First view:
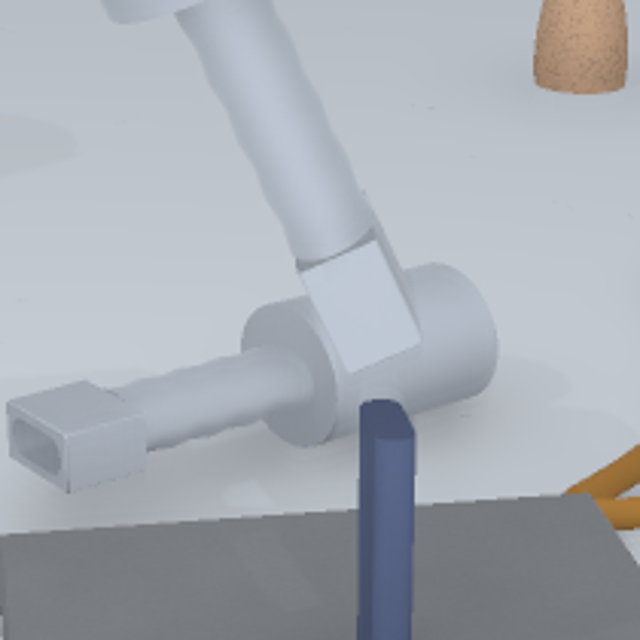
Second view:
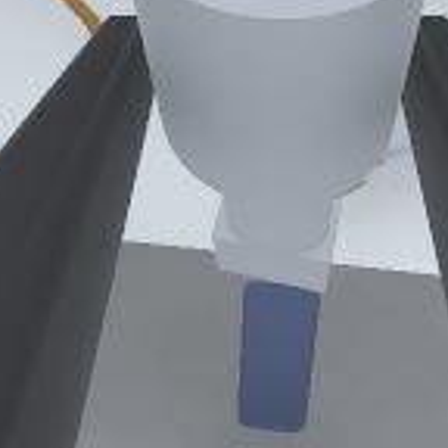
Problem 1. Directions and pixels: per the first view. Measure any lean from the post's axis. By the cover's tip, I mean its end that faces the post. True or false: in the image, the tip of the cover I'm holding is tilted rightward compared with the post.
True
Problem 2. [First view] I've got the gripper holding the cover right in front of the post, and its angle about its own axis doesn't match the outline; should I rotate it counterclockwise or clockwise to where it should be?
Rotate it 7° counterclockwise.
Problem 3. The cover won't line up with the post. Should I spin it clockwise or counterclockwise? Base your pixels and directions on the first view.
Spin it 7° counterclockwise.
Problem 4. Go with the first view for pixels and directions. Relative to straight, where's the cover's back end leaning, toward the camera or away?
It's leaning toward the camera.
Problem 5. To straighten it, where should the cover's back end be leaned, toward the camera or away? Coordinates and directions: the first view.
It should be leaned away from the camera.
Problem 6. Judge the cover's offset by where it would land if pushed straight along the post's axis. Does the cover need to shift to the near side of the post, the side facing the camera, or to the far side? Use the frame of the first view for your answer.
near
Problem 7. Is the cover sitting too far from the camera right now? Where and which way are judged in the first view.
Yes
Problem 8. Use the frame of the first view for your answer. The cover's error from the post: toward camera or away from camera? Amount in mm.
Away from camera, 1 mm.
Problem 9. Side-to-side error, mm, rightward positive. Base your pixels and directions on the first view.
-1 mm
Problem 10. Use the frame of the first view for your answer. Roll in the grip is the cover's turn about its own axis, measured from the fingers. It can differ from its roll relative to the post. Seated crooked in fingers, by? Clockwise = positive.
+13°
